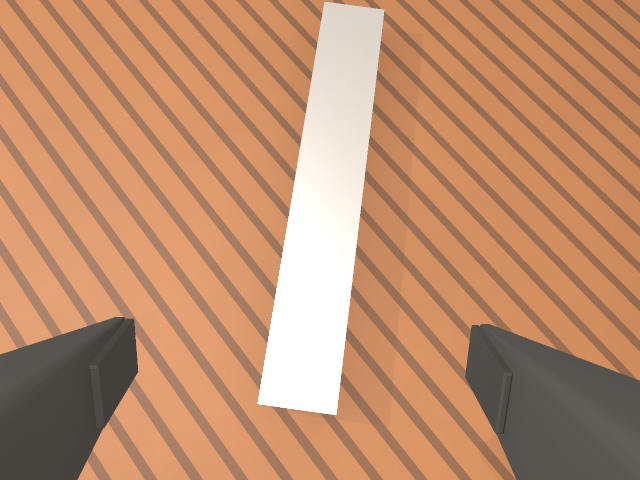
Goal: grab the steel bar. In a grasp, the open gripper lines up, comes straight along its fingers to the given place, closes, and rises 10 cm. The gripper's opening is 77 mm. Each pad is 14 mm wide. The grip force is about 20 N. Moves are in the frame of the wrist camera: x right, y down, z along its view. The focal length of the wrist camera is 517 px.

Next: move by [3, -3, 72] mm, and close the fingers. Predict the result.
It swings in the fingers, since they grip too far from its center of mass.
